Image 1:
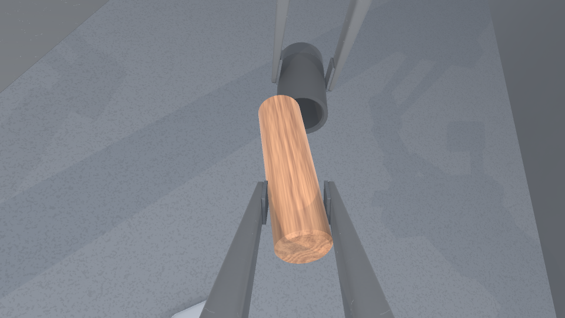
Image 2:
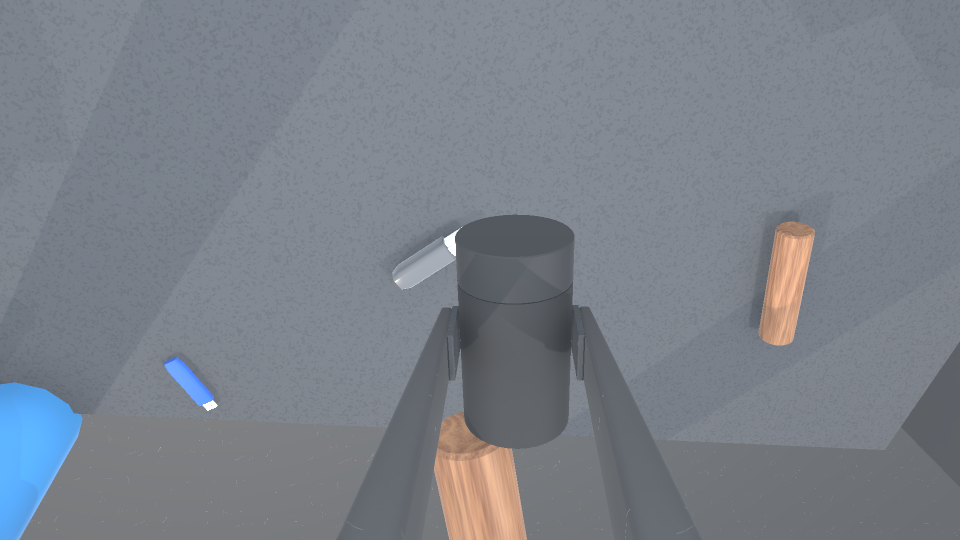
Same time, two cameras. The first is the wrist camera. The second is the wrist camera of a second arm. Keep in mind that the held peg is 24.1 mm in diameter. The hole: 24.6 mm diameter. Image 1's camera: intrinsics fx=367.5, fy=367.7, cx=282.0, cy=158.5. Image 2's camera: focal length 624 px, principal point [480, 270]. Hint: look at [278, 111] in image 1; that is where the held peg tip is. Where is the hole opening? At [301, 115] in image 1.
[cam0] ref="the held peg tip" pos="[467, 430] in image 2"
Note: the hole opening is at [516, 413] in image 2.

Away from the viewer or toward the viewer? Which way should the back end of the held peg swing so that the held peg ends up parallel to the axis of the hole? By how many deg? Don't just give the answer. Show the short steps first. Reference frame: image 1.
Tip at [278, 111]
50 mm back along its center line: [290, 174]
If it were straight, that would be at [276, 177]
The difference has a component of 3.0 px toward the viewer
At about 1.33 px/mm, that's 3.0 / 1.33 = 2.3 mm
Its back end leans asin(2.3 / 50) = 3° that way, so its tip points away from the viewer
Answer: 3 degrees away
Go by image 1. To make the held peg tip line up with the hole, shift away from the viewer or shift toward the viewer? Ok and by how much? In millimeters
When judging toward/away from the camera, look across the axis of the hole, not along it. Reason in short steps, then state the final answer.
Image 1: tip at [278, 111], hole at [301, 115]
Image 2: tip at [467, 430], hole at [516, 413]
Let g be the gap along the axis, d the offset away from image 1's camera, and s the offset to the right in image 1
s ≈ -13.5 mm
In image 1 it looks -2.9 mm out along the axis: 0.65 g + 0.76 d + 0.04 s = -2.9
In image 2 it looks 5.0 mm out along the axis: 0.8 g - 0.6 d + 0.1 s = 5.0
Solving: g = 3.4 mm, d = -6.0 mm
Answer: 6.0 mm away
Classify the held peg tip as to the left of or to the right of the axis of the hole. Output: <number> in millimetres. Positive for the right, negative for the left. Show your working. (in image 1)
Tip at [278, 111], hole at [301, 115]
Gap along the axis ≈ 3.4 mm
Pushed straight in, it lands at [279, 107]
Its miss has a component of 22.9 px to the left
Scale that way ≈ 1.69 px/mm
Offset = 22.9 / 1.69 = 13.6 mm
Answer: -13.6
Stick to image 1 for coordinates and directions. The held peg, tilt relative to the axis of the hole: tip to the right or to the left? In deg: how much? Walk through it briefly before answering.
Tip at [278, 111]
50 mm back along its center line: [290, 174]
If it were straight, that would be at [276, 177]
The difference has a component of 14.3 px to the right
At about 2.06 px/mm, that's 14.3 / 2.06 = 6.9 mm
Its back end leans asin(6.9 / 50) = 8° that way, so its tip points to the left
Answer: 8 degrees left
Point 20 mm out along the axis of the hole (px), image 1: [302, 139]
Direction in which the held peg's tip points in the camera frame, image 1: [-0.12, -0.70, 0.71]
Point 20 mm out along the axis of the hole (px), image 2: [516, 466]
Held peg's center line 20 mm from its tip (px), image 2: [478, 485]
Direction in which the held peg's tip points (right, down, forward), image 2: [-0.16, -0.93, -0.34]
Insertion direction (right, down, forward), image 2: [-0.03, -0.91, -0.41]
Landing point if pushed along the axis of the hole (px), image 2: [467, 421]
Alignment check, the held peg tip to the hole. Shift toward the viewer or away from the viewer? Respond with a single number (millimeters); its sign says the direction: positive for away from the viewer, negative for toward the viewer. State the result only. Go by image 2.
3.1
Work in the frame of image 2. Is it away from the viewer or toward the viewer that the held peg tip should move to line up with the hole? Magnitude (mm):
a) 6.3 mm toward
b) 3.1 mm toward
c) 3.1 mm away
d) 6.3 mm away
c
